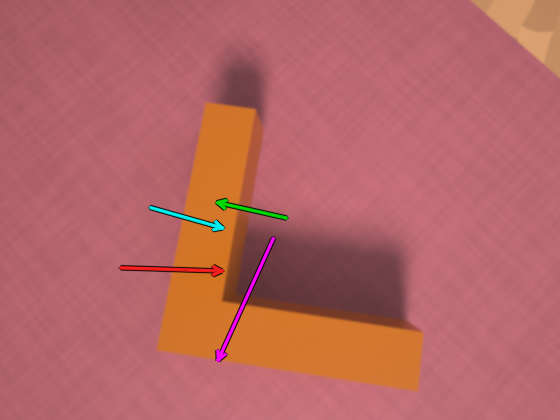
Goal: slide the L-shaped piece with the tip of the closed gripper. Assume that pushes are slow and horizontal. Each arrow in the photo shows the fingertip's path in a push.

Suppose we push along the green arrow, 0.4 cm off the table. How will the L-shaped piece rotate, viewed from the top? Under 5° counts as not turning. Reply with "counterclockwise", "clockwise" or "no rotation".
counterclockwise

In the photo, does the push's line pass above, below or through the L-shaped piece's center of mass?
Above it

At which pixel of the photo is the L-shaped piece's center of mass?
[260, 274]

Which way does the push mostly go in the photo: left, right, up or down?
left

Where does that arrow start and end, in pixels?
From [286, 218] to [217, 202]
